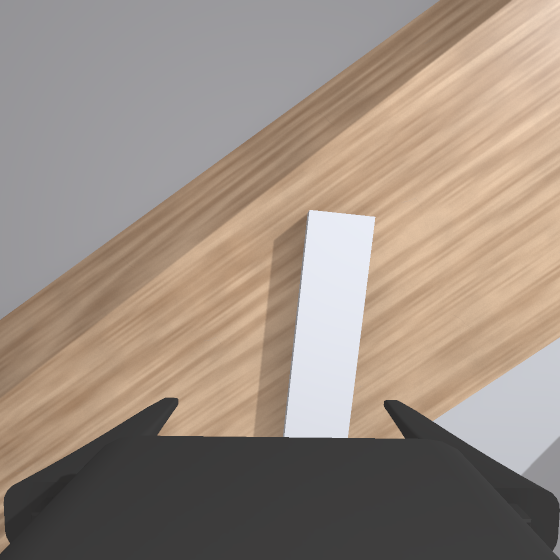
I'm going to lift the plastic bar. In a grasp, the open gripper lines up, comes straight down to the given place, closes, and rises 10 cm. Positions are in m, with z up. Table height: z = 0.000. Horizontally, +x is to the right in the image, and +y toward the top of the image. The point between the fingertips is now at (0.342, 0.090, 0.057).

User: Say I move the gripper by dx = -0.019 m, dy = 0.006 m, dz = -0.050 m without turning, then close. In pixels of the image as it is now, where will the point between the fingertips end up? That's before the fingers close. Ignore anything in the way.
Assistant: (252, 359)

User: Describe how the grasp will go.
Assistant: A finger hits the plastic bar on the way in.
